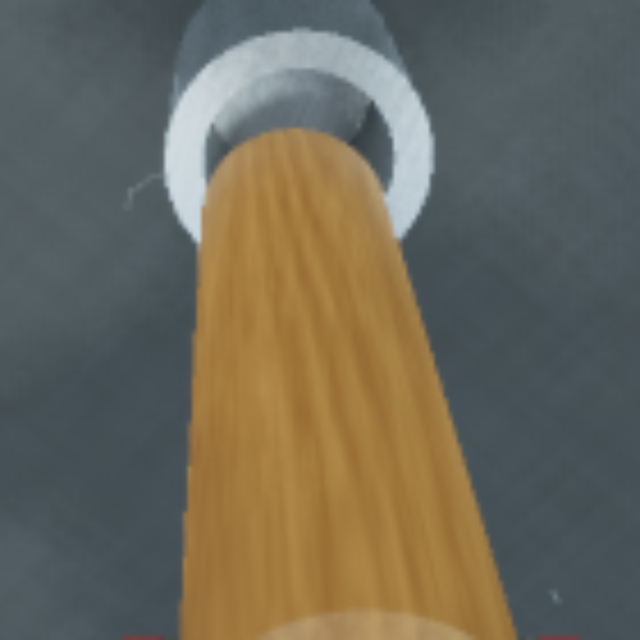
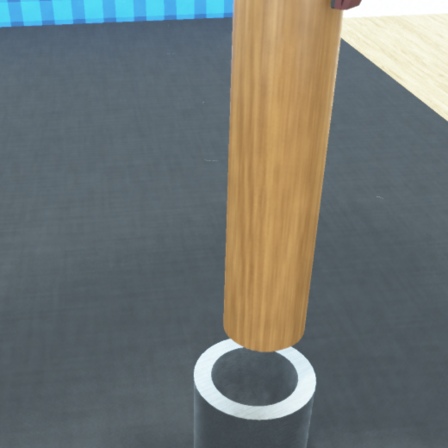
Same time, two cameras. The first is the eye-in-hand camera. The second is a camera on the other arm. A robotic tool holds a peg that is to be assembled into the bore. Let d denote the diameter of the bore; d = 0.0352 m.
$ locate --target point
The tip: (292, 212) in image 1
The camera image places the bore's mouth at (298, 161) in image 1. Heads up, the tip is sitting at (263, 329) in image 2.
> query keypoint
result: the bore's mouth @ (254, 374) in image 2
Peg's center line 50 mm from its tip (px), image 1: (308, 343)
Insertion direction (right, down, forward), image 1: [0.00, -0.37, 0.93]
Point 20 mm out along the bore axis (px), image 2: (257, 336)
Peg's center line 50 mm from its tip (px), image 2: (272, 213)
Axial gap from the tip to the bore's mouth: 24.3 mm
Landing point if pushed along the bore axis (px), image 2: (259, 376)
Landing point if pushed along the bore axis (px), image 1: (287, 165)

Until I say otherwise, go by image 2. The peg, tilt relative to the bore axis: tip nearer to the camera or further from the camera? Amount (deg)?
0°

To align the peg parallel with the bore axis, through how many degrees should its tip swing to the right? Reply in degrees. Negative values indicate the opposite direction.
0
